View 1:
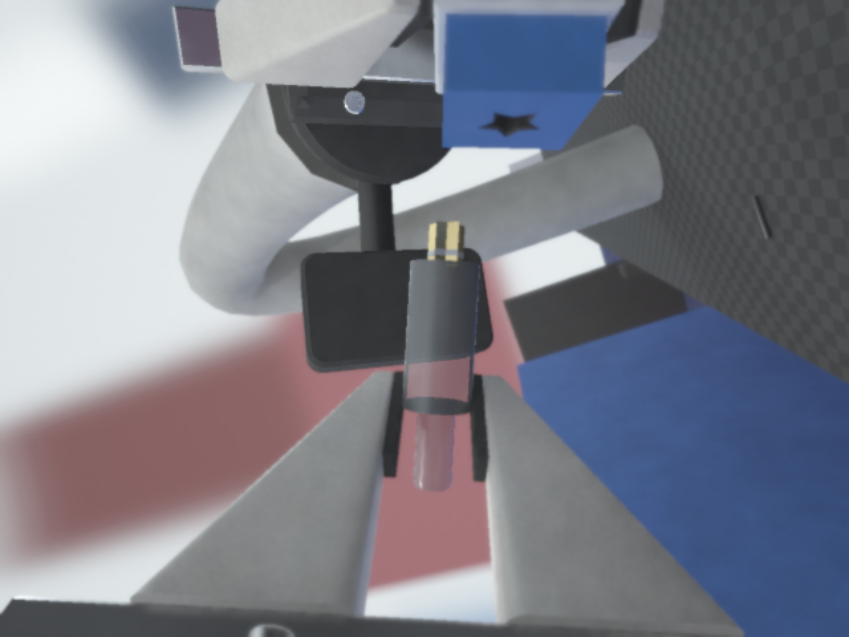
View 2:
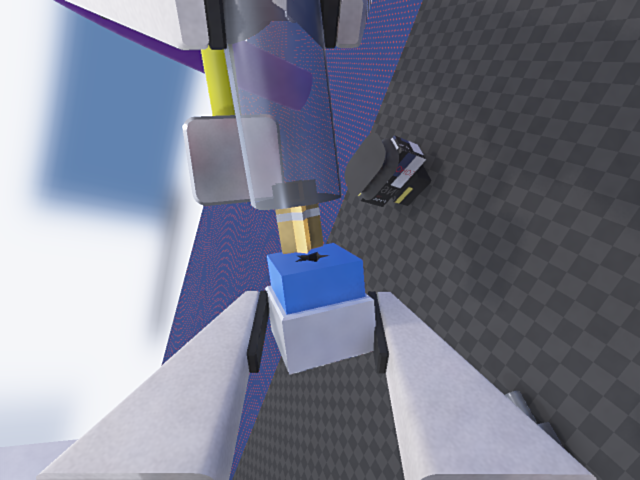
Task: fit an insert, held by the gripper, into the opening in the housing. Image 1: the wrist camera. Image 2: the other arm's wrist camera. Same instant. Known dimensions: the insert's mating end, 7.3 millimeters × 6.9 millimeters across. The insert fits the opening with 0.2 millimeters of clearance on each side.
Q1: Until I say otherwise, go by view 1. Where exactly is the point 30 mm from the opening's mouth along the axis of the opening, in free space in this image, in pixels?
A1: (502, 330)

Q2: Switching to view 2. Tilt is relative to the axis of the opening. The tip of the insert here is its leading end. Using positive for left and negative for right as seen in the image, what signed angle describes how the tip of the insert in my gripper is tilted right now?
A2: -2°

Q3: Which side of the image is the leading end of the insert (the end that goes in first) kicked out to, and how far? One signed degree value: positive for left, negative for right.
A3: -2°

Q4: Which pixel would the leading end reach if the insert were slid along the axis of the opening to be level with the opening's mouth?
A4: (307, 301)

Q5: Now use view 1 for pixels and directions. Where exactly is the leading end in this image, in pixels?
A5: (447, 224)

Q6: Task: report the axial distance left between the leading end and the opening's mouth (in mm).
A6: 9.8

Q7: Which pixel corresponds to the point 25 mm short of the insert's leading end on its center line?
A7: (440, 346)

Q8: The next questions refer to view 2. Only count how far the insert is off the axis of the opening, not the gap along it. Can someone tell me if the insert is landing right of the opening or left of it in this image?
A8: It's landing left of it.

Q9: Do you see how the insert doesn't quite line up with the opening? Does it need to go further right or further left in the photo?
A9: It needs to go further right.

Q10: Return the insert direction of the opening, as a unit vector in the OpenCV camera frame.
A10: [0.10, 0.97, 0.23]

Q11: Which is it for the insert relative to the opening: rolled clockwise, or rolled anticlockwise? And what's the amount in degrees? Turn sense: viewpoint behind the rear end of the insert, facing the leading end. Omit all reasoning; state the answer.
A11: 0°

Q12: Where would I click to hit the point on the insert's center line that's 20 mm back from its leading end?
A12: (284, 127)

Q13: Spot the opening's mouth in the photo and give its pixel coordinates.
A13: (311, 257)

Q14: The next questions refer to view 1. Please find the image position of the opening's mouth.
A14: (510, 124)

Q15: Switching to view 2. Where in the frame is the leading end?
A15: (301, 248)

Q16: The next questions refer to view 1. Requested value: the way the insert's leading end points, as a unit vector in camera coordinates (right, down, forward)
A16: [0.06, -1.00, -0.01]

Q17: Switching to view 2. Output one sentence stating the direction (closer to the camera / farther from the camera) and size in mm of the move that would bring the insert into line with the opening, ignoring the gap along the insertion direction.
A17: Move it 27.9 mm farther from the camera.

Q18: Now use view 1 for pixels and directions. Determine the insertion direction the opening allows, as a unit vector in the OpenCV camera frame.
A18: [0.03, -1.00, -0.02]

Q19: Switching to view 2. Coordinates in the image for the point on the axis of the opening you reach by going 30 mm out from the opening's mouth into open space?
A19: (297, 136)

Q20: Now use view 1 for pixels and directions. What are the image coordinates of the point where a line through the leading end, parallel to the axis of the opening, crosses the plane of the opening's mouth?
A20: (449, 176)
